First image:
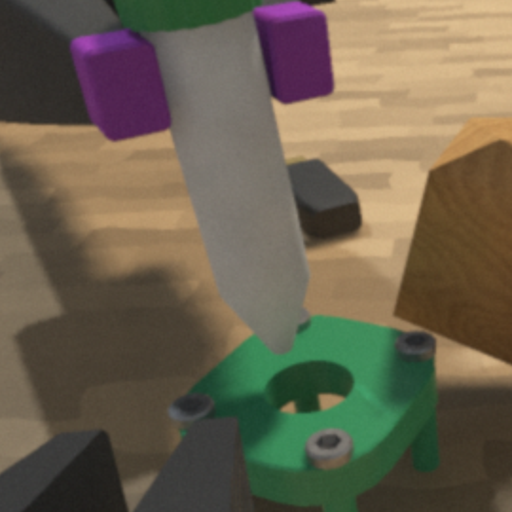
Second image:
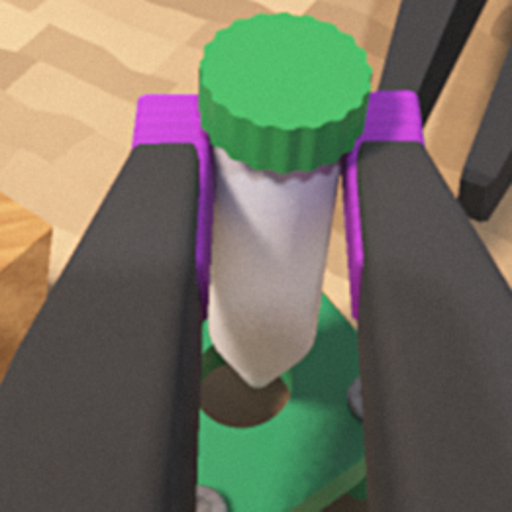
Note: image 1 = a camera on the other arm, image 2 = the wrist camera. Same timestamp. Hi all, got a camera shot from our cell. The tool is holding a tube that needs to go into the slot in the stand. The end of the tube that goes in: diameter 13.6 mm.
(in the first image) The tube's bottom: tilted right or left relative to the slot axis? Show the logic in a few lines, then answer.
Bottom at [282, 348]
30 mm back along its center line: [234, 167]
If it were straight, that would be at [245, 163]
The difference has a component of 10.8 px left
At about 7.56 px/mm, that's 10.8 / 7.56 = 1.4 mm
Its top leans asin(1.4 / 30) = 3° that way, so its bottom points right
So: right
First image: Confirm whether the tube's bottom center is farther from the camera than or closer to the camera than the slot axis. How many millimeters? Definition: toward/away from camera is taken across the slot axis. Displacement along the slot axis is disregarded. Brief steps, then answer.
The first image: bottom at [282, 348], slot at [309, 385]
The second image: bottom at [257, 375], slot at [242, 380]
Let g be the gap along the axis, d the offset away from the first image's camera, and s the offset to the right in the first image
s ≈ -3.1 mm
In the first image it looks 6.5 mm out along the axis: 0.82 g + 0.57 d + 0.01 s = 6.5
In the second image it looks 0.5 mm out along the axis: 0.49 g - 0.82 d + 0.29 s = 0.5
Solving: g = 6.5 mm, d = 2.2 mm
So: 2.2 mm farther
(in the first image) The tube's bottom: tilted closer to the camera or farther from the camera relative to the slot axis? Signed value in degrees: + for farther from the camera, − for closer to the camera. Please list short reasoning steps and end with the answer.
If it were straight, the tube would be seen about 58° from end-on
It's seen about 56° from end-on
Its top leans 58 - 56 = 2° closer to the camera, so its bottom points farther from the camera
So: 2
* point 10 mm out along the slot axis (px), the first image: [299, 332]
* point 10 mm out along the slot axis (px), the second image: [240, 341]
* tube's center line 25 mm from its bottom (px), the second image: [268, 262]
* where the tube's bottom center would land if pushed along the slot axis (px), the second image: [258, 400]
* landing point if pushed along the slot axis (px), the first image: [288, 381]
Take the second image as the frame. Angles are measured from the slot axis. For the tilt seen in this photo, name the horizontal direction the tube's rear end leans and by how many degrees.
Right, 3°
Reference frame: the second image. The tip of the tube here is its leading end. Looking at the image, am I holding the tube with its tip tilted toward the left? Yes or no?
Yes
